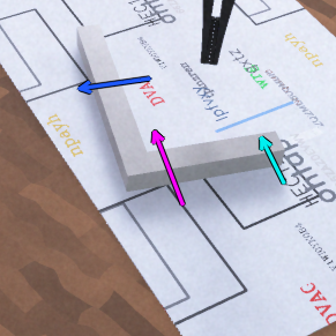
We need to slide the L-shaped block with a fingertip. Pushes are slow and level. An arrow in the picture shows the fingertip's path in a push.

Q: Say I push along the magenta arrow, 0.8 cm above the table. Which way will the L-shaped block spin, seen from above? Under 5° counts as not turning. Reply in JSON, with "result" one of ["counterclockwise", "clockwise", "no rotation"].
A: {"result": "no rotation"}
